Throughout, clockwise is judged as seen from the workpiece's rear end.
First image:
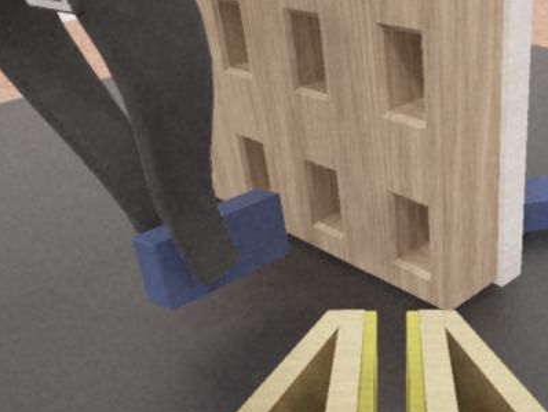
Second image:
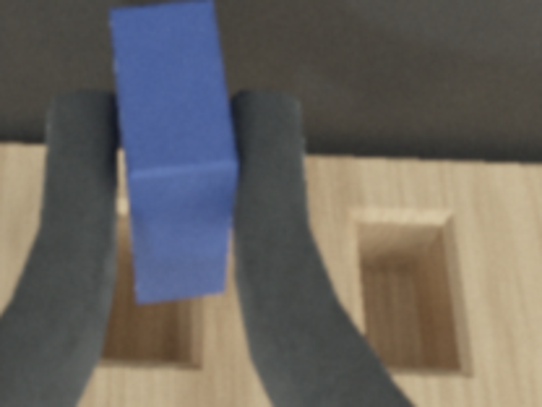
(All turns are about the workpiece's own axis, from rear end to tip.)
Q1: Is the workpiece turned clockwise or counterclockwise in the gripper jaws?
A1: Counterclockwise
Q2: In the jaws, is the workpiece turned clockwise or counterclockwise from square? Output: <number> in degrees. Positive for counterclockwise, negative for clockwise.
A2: 7
